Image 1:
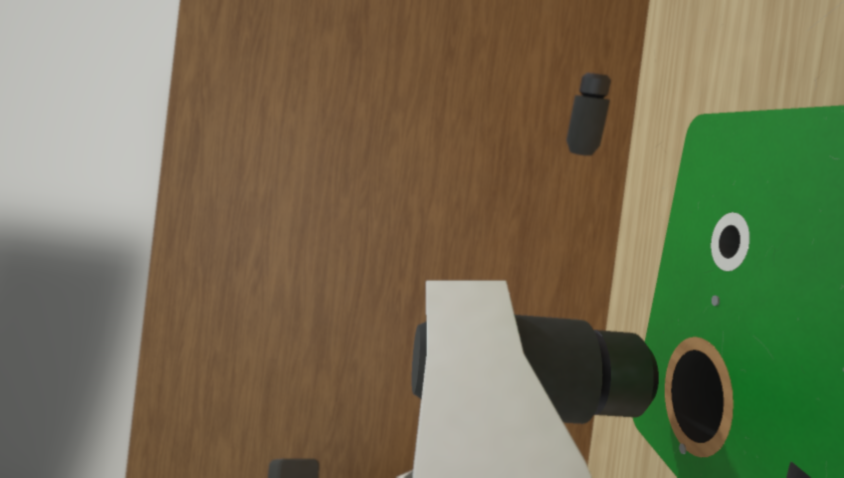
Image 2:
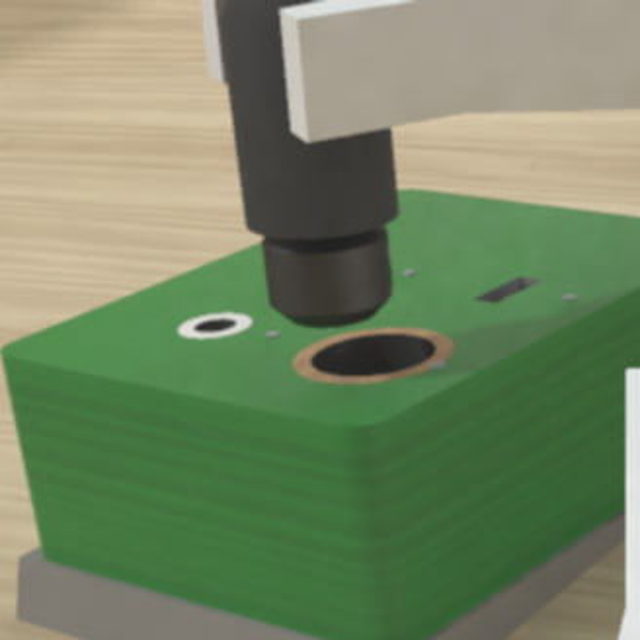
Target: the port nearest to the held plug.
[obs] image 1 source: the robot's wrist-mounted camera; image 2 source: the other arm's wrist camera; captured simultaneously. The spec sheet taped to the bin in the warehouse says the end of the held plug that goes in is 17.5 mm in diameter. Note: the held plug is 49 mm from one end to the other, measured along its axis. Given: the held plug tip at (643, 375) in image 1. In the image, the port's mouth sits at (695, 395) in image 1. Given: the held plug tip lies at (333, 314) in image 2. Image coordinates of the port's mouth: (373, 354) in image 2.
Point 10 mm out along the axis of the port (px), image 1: (648, 391)
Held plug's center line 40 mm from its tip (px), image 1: (459, 362)
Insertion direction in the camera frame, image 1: [0.99, 0.11, 0.08]
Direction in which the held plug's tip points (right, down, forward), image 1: [0.99, 0.09, 0.10]
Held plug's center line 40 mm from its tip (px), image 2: (301, 27)
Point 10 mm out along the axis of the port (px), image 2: (365, 288)
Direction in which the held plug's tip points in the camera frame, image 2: [0.05, 0.91, 0.42]
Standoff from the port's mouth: 8.1 mm
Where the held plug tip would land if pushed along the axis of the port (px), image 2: (340, 368)
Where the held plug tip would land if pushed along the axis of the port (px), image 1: (679, 378)
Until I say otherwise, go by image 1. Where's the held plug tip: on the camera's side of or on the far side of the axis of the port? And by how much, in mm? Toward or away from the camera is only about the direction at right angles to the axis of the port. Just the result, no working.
Far side, 5.6 mm
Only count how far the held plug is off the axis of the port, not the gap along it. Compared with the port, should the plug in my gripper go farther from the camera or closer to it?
It should go closer to the camera.
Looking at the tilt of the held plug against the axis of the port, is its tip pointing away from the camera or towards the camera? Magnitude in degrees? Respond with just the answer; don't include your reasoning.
Away, 1 deg
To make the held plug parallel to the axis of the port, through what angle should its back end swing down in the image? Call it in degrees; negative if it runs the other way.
-1
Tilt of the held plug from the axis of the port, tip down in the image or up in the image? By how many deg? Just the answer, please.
Up, 1 deg
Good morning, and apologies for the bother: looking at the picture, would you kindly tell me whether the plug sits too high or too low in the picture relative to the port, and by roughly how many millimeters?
Too high, by 3.1 mm
